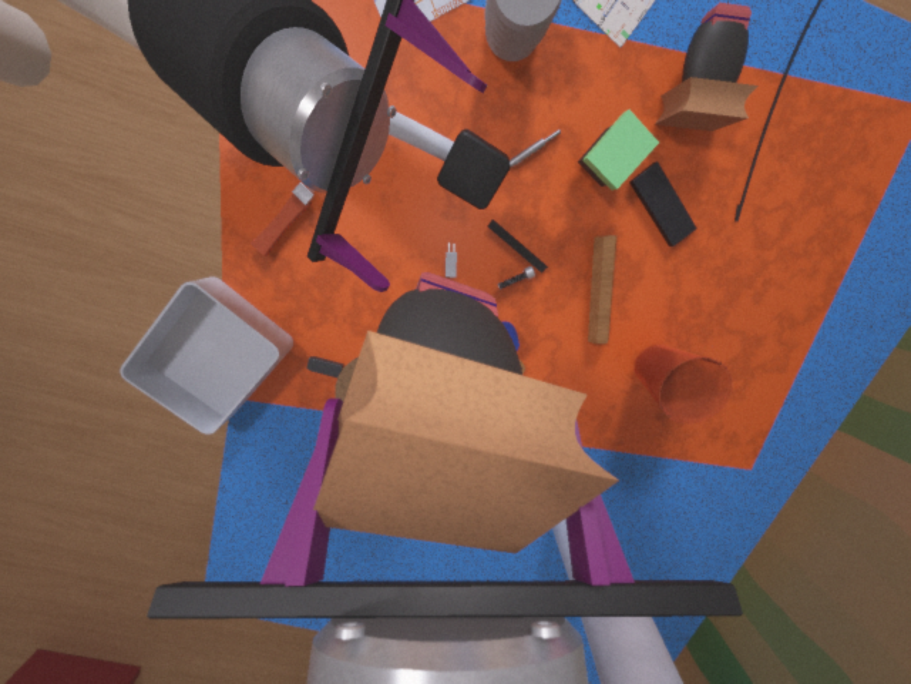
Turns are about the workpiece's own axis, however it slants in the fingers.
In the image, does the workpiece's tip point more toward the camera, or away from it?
away

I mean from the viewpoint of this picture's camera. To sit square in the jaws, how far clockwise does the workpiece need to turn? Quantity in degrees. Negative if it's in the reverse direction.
-22

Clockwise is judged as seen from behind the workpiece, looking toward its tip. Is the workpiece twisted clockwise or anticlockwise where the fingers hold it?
clockwise
